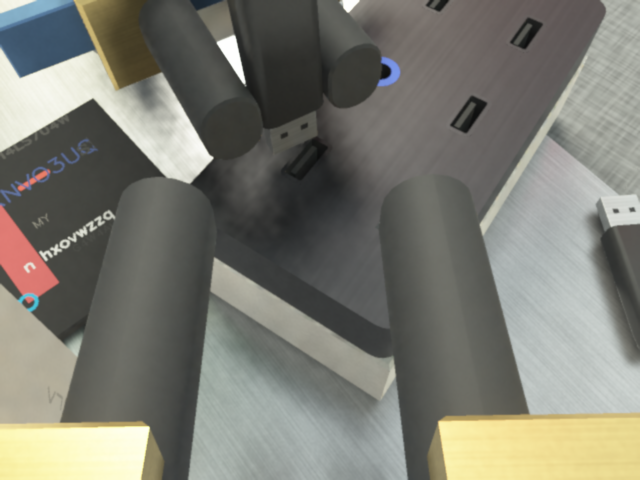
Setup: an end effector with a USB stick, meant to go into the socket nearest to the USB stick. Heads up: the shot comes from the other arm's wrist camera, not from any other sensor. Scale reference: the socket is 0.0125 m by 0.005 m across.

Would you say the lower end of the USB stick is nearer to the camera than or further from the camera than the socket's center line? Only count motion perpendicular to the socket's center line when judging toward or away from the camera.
further
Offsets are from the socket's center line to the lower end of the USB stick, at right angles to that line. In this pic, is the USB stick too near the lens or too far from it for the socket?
Too far
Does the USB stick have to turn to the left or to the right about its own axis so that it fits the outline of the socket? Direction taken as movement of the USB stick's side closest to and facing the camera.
right
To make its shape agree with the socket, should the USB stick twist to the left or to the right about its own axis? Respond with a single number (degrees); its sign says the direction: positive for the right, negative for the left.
+28
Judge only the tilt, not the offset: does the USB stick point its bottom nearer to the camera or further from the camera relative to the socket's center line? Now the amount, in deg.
0°
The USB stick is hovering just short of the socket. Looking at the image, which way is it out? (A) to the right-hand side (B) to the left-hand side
B
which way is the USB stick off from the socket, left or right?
left
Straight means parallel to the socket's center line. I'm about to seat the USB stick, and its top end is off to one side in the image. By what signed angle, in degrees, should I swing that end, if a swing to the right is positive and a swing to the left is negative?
3°
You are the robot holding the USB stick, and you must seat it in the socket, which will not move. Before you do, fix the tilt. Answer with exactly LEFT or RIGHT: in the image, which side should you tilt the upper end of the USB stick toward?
RIGHT
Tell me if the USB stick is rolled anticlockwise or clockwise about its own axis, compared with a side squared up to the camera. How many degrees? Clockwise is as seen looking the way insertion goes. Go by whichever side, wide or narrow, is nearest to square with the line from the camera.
21° anticlockwise
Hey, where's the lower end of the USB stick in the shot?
(292, 139)
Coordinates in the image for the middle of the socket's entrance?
(306, 159)
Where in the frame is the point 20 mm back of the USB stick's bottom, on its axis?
(284, 81)
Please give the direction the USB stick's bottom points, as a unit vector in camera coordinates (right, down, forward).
[0.05, 0.48, 0.87]
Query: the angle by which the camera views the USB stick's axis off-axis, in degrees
38
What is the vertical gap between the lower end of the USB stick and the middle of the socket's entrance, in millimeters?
5.1
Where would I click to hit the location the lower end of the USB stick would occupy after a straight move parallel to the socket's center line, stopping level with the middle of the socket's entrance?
(292, 151)
